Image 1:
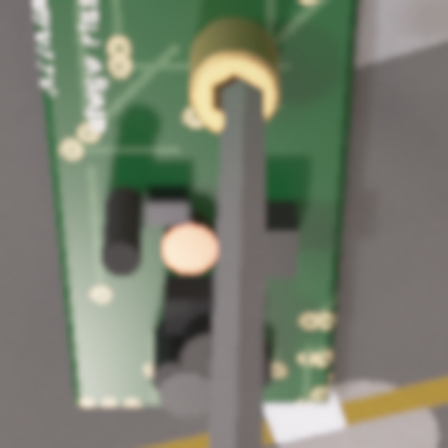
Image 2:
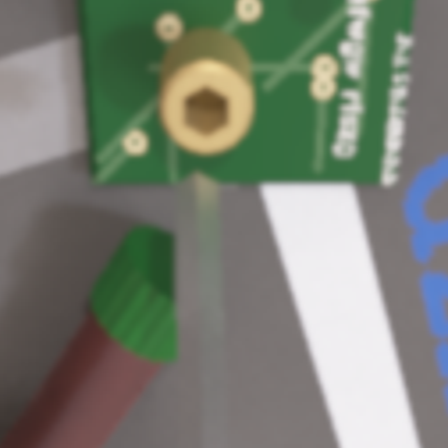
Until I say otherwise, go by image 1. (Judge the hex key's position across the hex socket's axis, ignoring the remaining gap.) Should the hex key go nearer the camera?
No

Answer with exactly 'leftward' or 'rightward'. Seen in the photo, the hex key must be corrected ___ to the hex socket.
leftward

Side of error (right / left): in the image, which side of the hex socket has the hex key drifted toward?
Right
